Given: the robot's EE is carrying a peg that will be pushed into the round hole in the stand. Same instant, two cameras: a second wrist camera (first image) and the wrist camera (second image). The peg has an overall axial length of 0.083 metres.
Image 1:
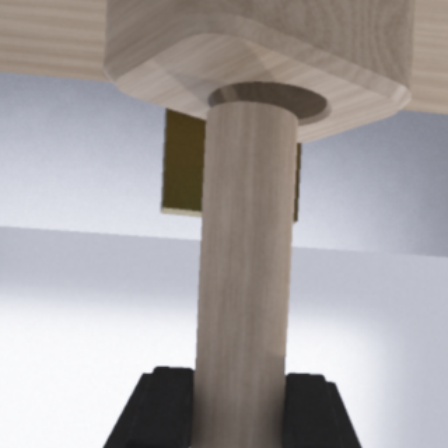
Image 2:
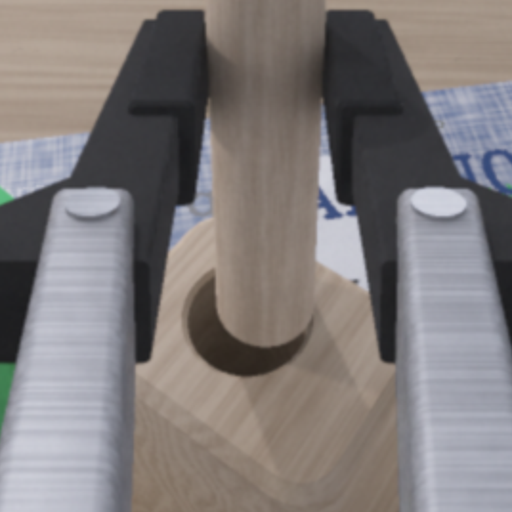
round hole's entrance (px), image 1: x=270, y=106
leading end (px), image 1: x=252, y=118
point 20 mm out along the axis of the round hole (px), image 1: x=264, y=227
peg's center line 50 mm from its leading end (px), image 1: x=238, y=418
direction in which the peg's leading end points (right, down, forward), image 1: [0.05, -1.00, -0.01]
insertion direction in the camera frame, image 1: [0.05, -1.00, -0.01]
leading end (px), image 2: x=265, y=301
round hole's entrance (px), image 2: x=247, y=315
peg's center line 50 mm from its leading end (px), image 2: x=265, y=59
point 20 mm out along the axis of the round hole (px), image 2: x=246, y=229
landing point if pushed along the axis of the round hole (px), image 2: x=265, y=308
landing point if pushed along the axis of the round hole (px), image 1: x=253, y=107
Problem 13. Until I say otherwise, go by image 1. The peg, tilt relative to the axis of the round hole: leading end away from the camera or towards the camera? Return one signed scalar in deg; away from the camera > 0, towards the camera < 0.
0
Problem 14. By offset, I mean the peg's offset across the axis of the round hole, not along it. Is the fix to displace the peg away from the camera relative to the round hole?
No
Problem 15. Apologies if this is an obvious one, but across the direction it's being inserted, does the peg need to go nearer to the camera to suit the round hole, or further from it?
nearer
